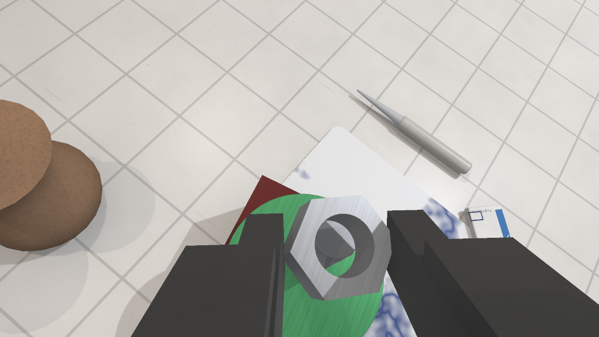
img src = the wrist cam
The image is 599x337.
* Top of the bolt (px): (337, 233)
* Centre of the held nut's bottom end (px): (328, 248)
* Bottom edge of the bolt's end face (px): (337, 256)
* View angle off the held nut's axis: 18.6 degrees
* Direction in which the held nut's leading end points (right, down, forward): [-0.24, 0.26, 0.93]
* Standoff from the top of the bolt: 7.4 mm
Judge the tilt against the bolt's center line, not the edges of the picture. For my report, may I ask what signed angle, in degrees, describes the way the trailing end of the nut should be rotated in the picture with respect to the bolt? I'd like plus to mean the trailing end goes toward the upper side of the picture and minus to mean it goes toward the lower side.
+5.8°
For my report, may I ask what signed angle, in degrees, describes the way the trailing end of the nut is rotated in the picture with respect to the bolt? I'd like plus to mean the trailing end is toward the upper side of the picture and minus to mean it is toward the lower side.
-5.8°
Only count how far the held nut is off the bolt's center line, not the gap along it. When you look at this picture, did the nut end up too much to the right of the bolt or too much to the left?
left
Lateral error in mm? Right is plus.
-5.3 mm
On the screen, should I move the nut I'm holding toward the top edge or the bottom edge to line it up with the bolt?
top
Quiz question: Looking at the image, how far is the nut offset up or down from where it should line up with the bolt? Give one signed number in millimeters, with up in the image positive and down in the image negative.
-7.4 mm
